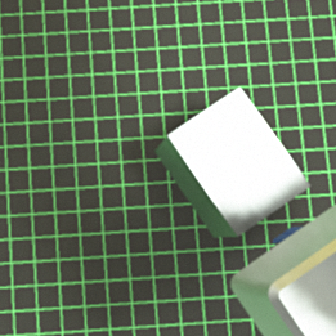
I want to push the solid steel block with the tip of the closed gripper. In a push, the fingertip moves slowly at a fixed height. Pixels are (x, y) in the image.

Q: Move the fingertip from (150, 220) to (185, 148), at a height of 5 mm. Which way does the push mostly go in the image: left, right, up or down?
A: up

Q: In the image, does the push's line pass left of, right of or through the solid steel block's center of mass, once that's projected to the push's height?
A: Left of it

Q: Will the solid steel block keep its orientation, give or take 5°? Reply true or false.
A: false
